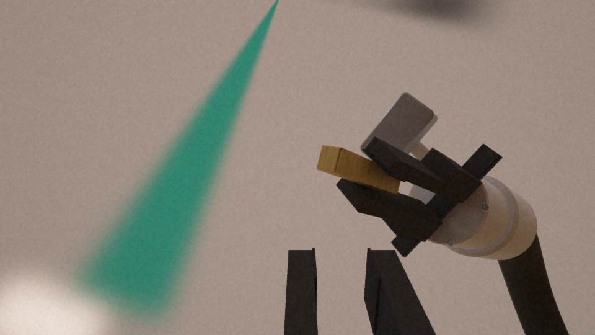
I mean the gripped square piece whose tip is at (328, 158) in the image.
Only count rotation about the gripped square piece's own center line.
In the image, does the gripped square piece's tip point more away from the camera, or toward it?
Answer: Toward

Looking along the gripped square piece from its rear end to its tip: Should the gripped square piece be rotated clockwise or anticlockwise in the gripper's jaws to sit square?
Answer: Anticlockwise
